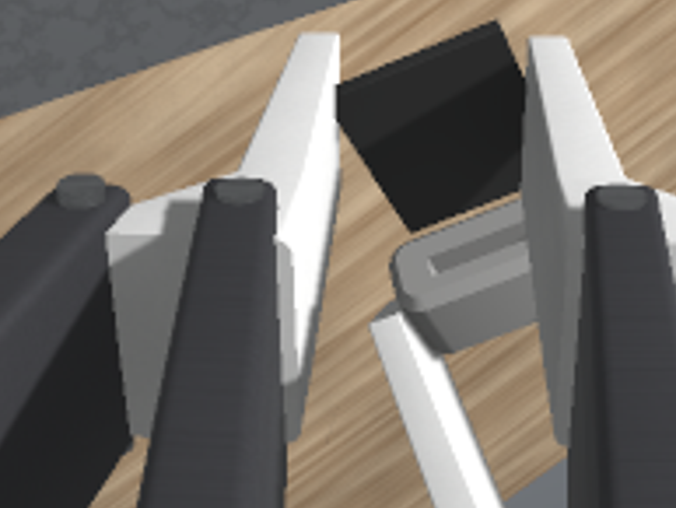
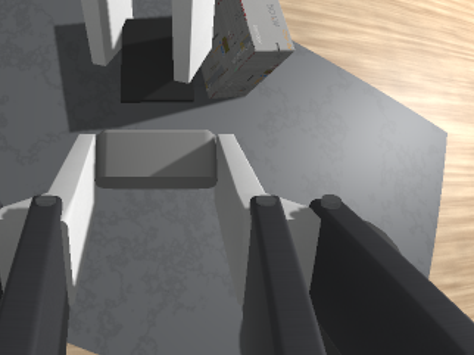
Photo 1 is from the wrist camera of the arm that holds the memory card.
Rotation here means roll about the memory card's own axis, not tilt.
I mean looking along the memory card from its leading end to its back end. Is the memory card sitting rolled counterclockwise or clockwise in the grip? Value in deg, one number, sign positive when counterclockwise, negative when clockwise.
-13
